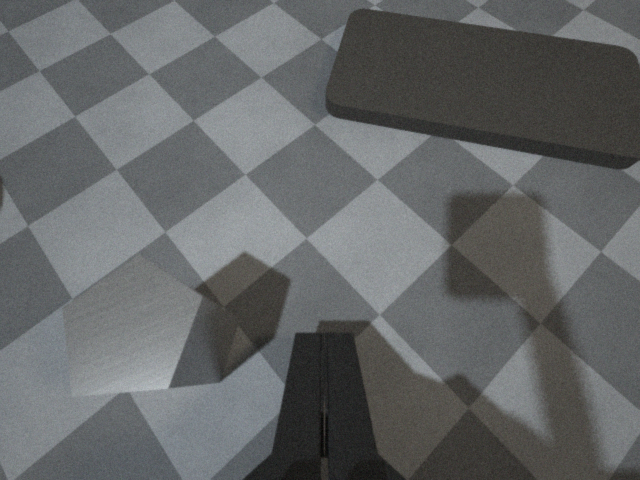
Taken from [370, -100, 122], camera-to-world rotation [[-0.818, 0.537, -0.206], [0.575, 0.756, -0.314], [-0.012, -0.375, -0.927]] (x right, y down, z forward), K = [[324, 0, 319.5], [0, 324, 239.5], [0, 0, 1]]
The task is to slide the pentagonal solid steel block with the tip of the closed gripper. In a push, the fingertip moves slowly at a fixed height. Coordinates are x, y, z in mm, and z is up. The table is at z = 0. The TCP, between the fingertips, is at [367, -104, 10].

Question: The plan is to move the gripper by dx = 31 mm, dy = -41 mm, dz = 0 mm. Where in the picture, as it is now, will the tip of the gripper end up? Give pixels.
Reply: [182, 305]

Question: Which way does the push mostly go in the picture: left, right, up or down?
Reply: left

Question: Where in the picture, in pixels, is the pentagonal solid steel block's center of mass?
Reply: [165, 334]

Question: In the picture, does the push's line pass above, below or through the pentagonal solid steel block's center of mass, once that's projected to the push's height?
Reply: Above it

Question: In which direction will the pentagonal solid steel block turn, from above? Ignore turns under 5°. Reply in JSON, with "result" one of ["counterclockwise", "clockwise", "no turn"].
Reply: {"result": "counterclockwise"}

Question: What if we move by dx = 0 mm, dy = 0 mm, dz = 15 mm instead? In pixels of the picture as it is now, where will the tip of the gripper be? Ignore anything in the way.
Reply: [324, 351]

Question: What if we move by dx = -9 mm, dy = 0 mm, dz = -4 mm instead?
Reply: [345, 338]
